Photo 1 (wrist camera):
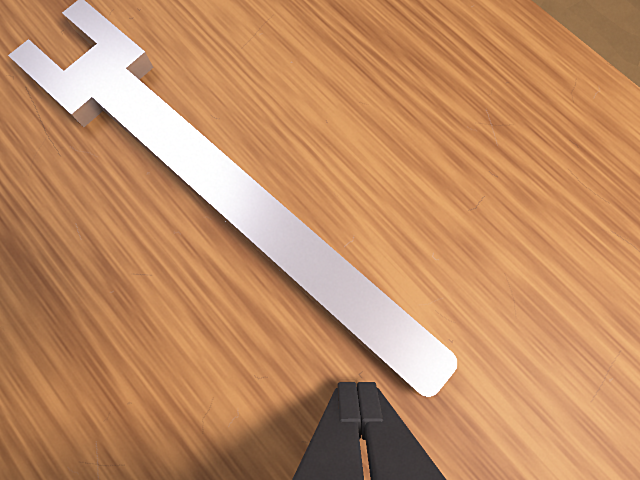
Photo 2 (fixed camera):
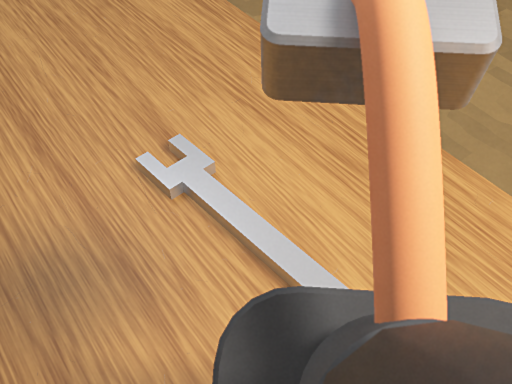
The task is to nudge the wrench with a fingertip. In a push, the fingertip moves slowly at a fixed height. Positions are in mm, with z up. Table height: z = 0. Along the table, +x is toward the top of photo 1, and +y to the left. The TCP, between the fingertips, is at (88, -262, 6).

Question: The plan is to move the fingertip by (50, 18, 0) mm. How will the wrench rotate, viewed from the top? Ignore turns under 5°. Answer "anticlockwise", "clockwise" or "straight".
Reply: anticlockwise
